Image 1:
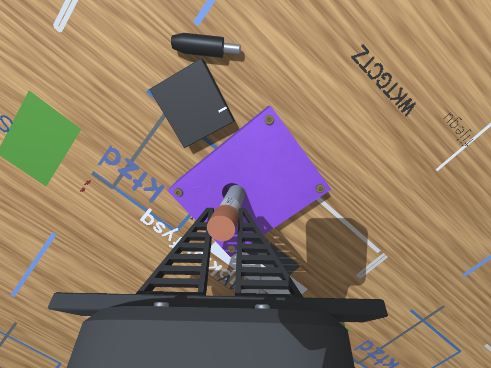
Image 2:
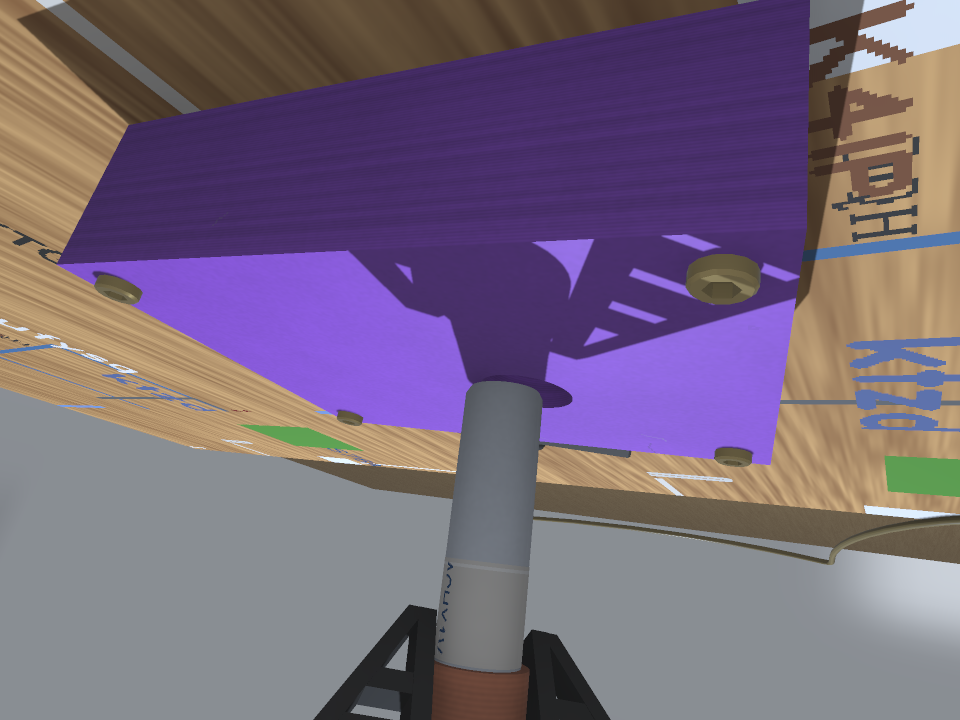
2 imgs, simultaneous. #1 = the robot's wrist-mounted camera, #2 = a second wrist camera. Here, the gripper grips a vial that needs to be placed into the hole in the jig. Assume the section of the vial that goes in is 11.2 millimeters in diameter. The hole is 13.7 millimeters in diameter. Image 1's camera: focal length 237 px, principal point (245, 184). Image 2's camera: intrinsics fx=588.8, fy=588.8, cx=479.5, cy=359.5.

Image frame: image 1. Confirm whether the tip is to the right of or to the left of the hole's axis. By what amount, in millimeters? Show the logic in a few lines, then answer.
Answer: Tip at (236, 192), hole at (232, 192)
Gap along the axis ≈ 0.6 mm
Pushed straight in, it lands at (236, 192)
Its miss has a component of 4.4 px to the right
Scale that way ≈ 1.51 px/mm
Offset = 4.4 / 1.51 = 2.9 mm
So: 2.9 mm right
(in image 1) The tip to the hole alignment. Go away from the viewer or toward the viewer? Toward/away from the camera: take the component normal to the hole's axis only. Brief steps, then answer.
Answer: Image 1: tip at (236, 192), hole at (232, 192)
Image 2: tip at (504, 391), hole at (526, 392)
Let g be the gap along the axis, d the offset away from image 1's camera, and s the offset to the right in image 1
s ≈ 2.9 mm
In image 1 it looks -0.8 mm out along the axis: 0.37 g + 0.93 d - 0.02 s = -0.8
In image 2 it looks 0.5 mm out along the axis: 0.95 g - 0.27 d - 0.14 s = 0.5
Solving: g = 0.7 mm, d = -1.1 mm
So: away
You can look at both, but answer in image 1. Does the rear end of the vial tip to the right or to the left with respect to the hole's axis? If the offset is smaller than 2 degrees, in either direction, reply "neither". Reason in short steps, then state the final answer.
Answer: Tip at (236, 192)
30 mm back along its center line: (228, 211)
If it were straight, that would be at (233, 212)
The difference has a component of 5.2 px to the left
At about 1.85 px/mm, that's 5.2 / 1.85 = 2.8 mm
Its rear end leans asin(2.8 / 30) = 5° that way, so its tip points to the right
So: left
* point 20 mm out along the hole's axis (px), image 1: (229, 205)
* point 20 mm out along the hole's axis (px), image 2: (500, 530)
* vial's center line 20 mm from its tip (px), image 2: (490, 532)
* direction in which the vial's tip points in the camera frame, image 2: [0.11, -0.94, 0.32]
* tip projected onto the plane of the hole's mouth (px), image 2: (505, 387)
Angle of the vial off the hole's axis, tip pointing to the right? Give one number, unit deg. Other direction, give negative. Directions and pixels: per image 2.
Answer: -5
